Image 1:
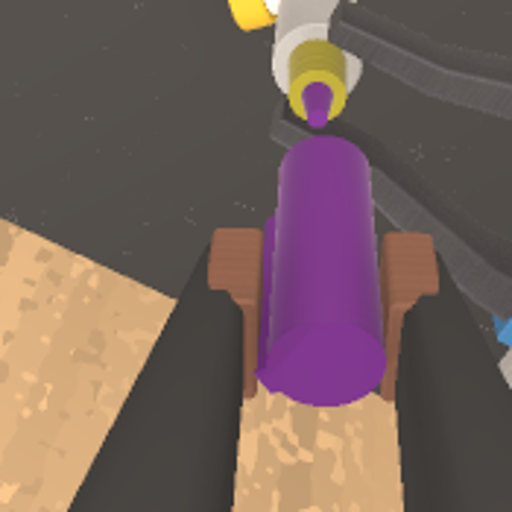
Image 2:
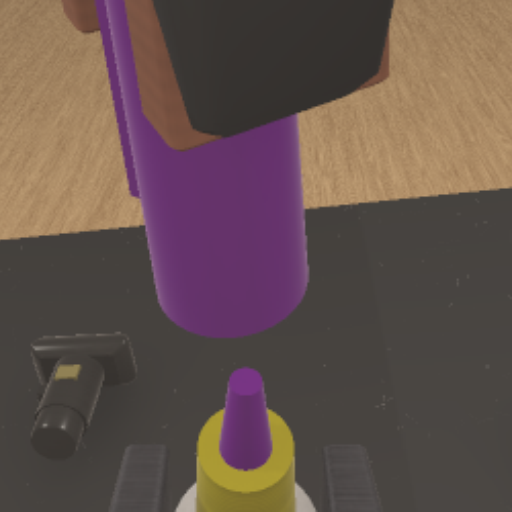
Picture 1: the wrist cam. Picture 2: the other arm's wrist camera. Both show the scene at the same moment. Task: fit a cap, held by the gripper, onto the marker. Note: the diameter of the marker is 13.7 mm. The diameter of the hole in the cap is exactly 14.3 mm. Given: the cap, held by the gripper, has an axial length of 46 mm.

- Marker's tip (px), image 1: (317, 118)
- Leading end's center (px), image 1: (324, 172)
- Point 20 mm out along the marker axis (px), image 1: (317, 168)
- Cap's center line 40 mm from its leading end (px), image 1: (326, 333)
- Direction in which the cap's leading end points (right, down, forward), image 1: [-0.02, -0.48, 0.88]
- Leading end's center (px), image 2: (232, 279)
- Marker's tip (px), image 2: (245, 381)
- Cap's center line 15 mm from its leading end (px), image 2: (218, 166)
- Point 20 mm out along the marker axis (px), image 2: (245, 247)
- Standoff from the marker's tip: 17.5 mm
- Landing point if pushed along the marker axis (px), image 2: (233, 397)
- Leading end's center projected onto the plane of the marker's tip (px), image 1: (323, 129)
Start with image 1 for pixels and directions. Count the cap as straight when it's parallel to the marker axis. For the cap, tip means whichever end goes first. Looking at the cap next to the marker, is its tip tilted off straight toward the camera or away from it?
Its tip is tilted off toward the camera.
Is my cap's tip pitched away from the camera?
No.
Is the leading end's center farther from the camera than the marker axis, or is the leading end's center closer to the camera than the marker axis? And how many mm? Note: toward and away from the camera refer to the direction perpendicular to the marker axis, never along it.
Farther, 2.4 mm
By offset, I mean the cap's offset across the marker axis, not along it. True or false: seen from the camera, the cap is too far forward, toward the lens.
False
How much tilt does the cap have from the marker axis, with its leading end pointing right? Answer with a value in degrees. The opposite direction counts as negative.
0
